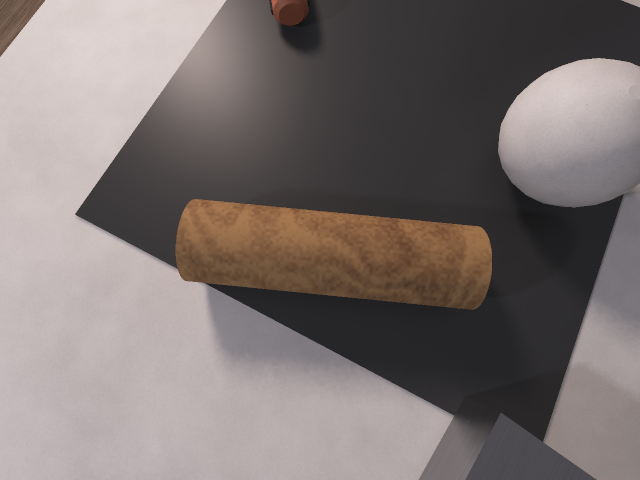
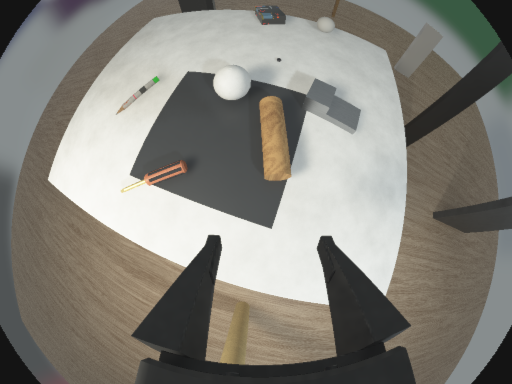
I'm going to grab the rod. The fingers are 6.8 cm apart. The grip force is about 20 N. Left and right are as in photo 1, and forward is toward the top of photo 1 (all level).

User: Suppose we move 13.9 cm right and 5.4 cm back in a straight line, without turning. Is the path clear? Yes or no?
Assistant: Yes
